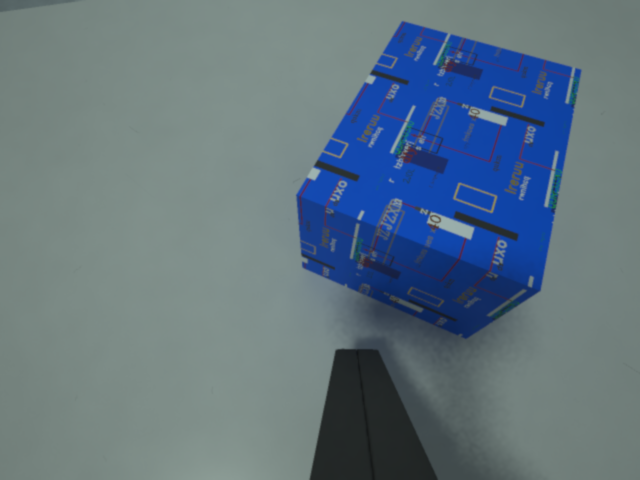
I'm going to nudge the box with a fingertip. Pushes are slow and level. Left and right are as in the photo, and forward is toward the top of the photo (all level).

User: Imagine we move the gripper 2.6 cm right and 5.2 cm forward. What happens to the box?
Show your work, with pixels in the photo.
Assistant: The push goes from (355, 357) to (415, 223).
In the photo, it goes mostly up.
The center of mass is at (433, 175).
The push's line passes through the center of mass.
Pushing up, through the center of mass, slides it with almost no turn.
Answer: It slides along with almost no turn.

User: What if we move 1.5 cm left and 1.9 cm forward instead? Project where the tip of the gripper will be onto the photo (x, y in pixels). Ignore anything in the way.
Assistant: (311, 301)
